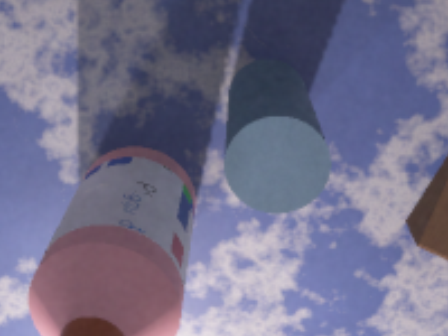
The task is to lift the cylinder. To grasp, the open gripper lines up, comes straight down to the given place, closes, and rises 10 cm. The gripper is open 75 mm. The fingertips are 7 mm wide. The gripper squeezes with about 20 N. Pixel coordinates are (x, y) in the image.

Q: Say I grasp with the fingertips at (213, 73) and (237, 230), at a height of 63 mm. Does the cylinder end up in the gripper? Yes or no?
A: No
